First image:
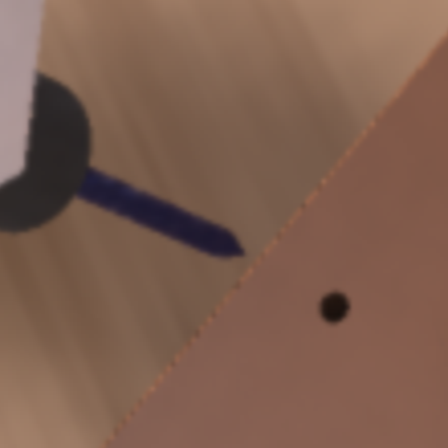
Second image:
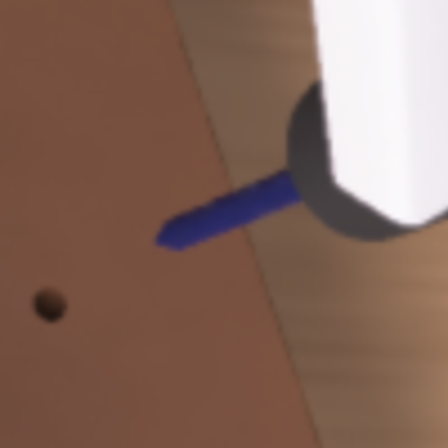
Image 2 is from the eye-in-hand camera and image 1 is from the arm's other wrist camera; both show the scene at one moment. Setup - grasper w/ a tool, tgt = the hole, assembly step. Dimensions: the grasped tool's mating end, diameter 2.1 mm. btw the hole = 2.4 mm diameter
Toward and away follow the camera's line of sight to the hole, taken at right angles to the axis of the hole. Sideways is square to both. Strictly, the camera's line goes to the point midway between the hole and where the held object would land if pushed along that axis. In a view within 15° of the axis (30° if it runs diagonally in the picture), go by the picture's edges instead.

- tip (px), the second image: [156, 242]
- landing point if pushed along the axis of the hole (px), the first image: [346, 298]
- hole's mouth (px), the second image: [49, 304]
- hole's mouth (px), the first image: [334, 307]
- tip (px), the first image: [243, 253]
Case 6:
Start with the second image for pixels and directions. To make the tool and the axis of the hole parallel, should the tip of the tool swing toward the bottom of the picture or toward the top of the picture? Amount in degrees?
0°
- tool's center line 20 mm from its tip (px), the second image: [299, 182]
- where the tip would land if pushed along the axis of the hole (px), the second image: [48, 288]
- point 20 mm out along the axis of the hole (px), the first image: [212, 255]
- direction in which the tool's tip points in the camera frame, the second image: [-0.51, 0.12, 0.85]
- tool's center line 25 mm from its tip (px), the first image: [48, 166]
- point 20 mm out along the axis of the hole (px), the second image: [176, 252]
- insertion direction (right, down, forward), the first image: [0.57, 0.15, 0.81]
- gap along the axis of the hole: 17.3 mm
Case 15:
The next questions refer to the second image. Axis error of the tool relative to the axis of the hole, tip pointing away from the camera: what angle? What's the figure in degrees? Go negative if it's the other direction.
2
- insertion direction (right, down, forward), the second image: [-0.53, 0.13, 0.84]
